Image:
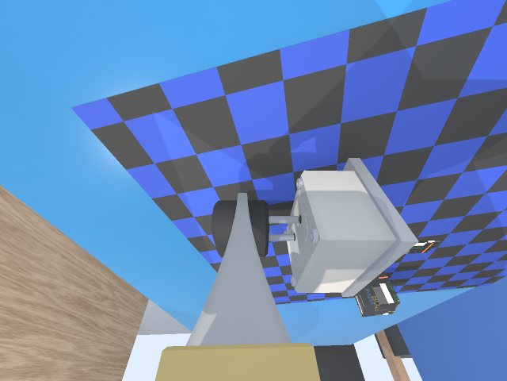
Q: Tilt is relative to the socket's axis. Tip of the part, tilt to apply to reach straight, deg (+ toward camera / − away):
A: -3°
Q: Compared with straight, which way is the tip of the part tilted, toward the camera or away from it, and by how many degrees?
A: Toward the camera, 3°
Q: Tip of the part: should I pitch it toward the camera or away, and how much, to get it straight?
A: Away, 3°
